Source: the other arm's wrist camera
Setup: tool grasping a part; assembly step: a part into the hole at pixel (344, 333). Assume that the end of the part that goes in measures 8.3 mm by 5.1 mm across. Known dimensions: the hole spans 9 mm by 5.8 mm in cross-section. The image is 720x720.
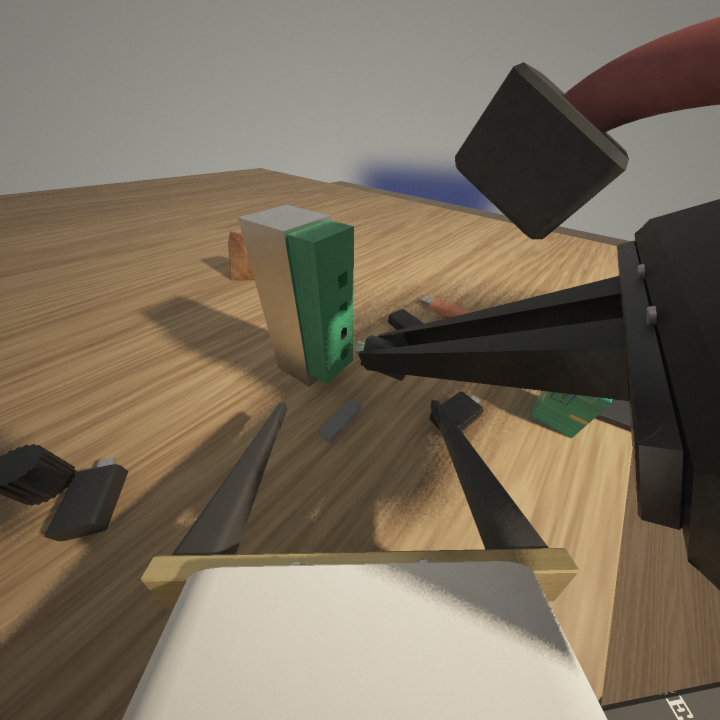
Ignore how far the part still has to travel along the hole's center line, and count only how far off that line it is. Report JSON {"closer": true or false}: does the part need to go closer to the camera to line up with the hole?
{"closer": true}
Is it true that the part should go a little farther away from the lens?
No
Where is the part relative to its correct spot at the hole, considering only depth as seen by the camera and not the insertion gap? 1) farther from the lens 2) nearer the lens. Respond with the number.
1
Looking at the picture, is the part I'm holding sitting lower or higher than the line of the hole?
lower
